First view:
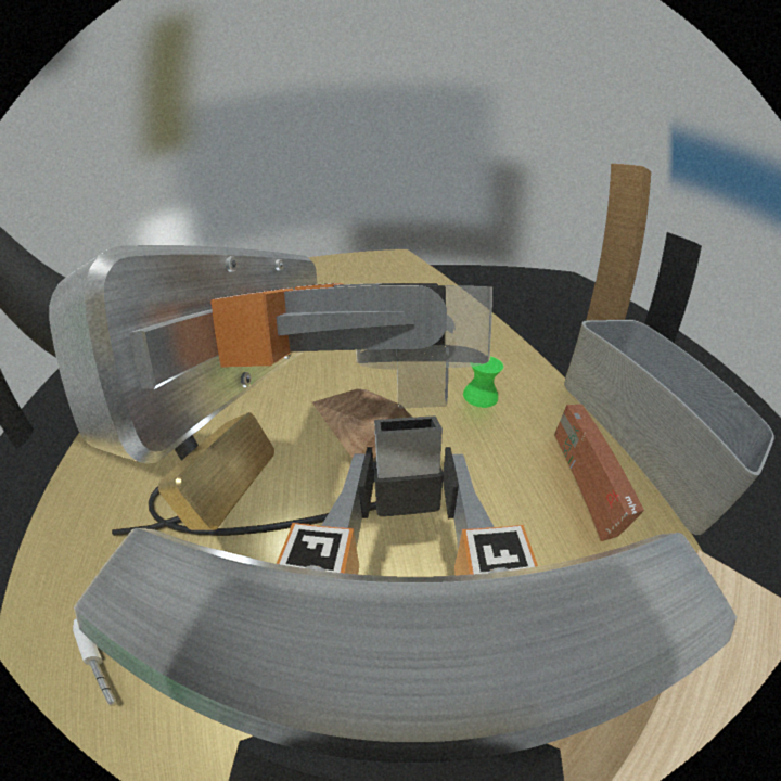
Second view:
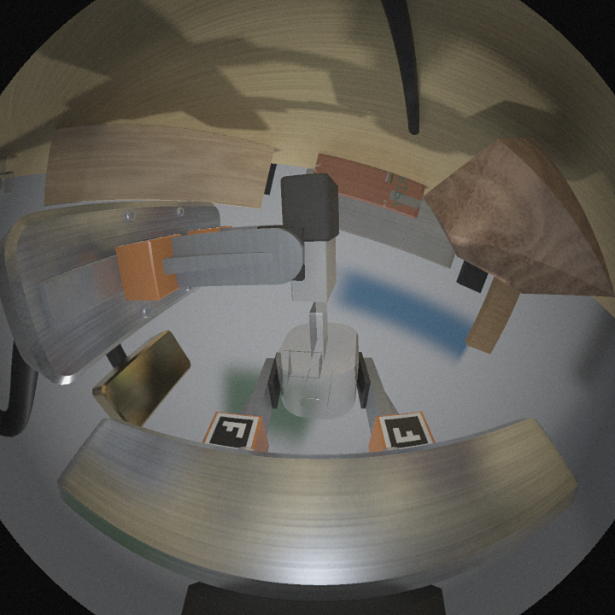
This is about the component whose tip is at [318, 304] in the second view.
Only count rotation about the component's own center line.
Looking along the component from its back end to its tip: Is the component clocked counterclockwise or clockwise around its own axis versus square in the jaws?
counterclockwise

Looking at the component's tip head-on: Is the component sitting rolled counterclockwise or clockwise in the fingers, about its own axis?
clockwise

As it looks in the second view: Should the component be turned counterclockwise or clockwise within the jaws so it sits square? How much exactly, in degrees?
counterclockwise, 8 degrees
